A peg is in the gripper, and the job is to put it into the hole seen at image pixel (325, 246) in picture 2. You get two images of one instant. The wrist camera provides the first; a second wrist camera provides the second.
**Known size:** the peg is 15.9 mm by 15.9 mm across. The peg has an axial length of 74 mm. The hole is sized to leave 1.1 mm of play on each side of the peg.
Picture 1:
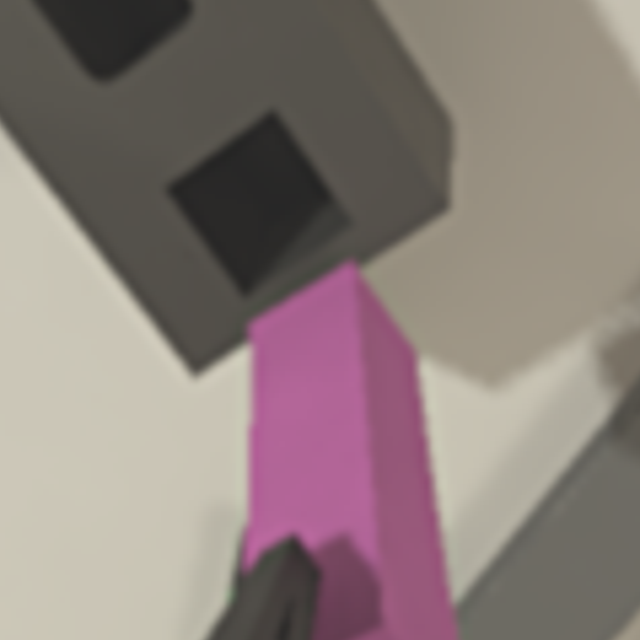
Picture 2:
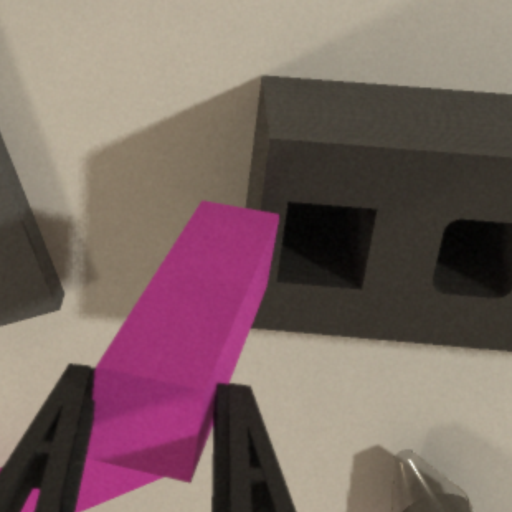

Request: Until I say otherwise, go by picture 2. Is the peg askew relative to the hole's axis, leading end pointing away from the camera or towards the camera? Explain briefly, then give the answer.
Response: Leading end at [234, 243]
50 mm back along its center line: [180, 352]
If it were straight, that would be at [237, 362]
The difference has a component of 14.3 px towards the camera
At about 5.4 px/mm, that's 14.3 / 5.4 = 2.6 mm
Its rear end leans asin(2.6 / 50) = 3° that way, so its leading end points away from the camera
Final answer: Away

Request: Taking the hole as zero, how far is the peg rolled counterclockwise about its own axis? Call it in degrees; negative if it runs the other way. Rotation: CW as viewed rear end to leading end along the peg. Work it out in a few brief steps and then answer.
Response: Across its leading end, its midline runs from [196, 236] to [273, 251]
Matched to the hole, that would run from [196, 237] to [273, 249]
So it's rolled about 2° clockwise
Final answer: -2

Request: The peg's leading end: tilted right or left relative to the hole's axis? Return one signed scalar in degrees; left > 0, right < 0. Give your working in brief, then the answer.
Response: Leading end at [234, 243]
50 mm back along its center line: [180, 352]
If it were straight, that would be at [237, 362]
The difference has a component of 54.8 px left
At about 6.14 px/mm, that's 54.8 / 6.14 = 8.9 mm
Its rear end leans asin(8.9 / 50) = 10° that way, so its leading end points right
Final answer: -10

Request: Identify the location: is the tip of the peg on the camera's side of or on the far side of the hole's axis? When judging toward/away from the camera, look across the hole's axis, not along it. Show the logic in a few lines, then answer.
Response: Picture 2: leading end at [234, 243], hole at [325, 246]
Picture 1: leading end at [334, 337], hole at [259, 206]
Let g be the gap along the axis, d the offset away from picture 2's camera, and s the offset to the right in picture 2
s ≈ -18.3 mm
In picture 2 it looks -4.8 mm out along the axis: 0.4 g + 0.91 d + 0.1 s = -4.8
In picture 1 it looks 11.3 mm out along the axis: 0.28 g - 0.92 d - 0.28 s = 11.3
Solving: g = 4.6 mm, d = -5.3 mm
Final answer: Camera's side
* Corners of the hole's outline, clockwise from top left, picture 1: [162, 188], [274, 107], [355, 224], [244, 299]
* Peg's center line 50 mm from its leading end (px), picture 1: [348, 564]
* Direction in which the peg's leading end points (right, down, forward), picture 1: [-0.01, -0.63, 0.78]
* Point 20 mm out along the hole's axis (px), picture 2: [334, 287]
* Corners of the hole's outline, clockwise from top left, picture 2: [287, 201], [377, 208], [362, 289], [276, 282]
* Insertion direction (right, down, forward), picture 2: [0.09, -0.49, 0.87]
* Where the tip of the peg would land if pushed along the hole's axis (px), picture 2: [234, 235]
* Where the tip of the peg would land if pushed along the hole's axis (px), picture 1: [337, 326]

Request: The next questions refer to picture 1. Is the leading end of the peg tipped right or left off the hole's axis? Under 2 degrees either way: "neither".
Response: Left

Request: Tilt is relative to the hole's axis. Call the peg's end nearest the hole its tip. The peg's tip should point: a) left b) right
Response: b

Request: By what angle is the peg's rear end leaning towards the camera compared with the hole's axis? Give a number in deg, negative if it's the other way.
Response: -7

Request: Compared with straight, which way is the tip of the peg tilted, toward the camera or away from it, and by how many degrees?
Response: Toward the camera, 7°
